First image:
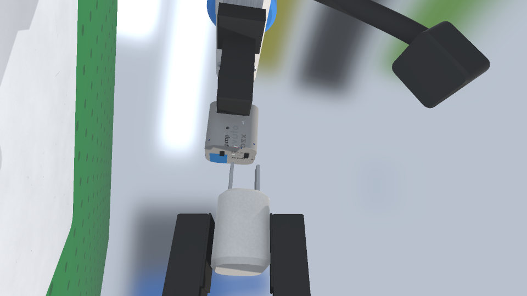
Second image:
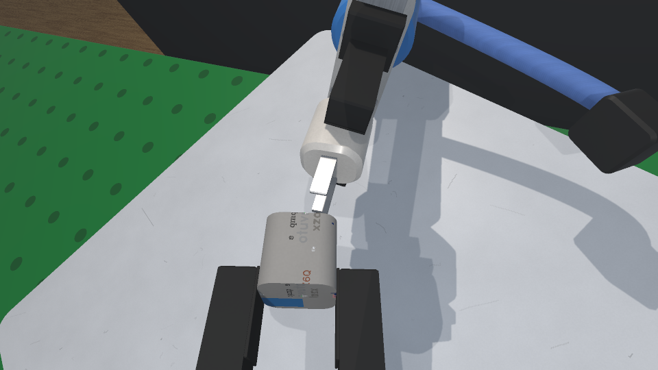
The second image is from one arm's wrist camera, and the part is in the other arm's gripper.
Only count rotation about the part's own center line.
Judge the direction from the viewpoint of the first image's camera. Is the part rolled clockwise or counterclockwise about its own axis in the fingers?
clockwise
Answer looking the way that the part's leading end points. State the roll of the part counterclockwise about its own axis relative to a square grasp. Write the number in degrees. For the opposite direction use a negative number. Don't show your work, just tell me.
-10.7
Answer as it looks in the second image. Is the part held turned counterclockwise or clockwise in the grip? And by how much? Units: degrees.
10.7 deg counterclockwise
